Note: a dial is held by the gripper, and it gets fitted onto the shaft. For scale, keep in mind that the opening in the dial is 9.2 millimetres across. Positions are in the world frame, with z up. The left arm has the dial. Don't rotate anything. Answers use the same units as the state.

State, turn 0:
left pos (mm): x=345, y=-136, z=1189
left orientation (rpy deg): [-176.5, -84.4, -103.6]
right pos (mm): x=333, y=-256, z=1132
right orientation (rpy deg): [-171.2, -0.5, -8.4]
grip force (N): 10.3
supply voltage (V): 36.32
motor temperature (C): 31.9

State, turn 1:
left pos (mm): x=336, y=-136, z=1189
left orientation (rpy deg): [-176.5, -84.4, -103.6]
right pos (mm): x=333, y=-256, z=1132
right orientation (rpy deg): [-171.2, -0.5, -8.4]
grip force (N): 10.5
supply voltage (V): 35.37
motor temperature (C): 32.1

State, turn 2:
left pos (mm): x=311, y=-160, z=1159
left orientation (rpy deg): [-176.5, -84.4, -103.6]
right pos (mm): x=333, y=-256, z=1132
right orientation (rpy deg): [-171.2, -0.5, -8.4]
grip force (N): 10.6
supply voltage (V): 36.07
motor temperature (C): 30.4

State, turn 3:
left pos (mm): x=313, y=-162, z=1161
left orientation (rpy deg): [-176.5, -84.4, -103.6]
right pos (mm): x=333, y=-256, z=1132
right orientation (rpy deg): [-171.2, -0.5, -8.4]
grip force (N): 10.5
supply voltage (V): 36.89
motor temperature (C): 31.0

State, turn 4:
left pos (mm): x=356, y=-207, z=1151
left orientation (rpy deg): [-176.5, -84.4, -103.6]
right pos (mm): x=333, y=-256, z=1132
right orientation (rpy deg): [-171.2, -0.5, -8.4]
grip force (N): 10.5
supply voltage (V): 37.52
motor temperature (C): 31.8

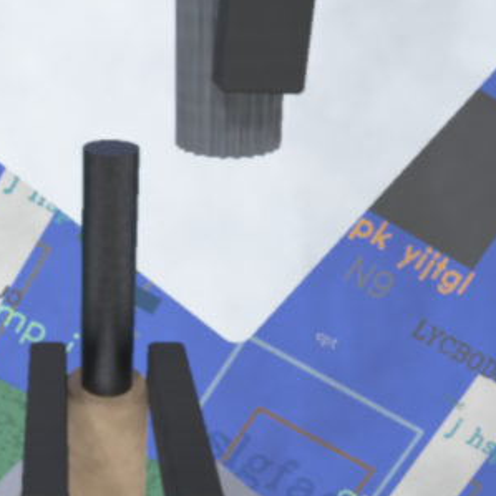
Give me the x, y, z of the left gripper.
x=356, y=-207, z=1151
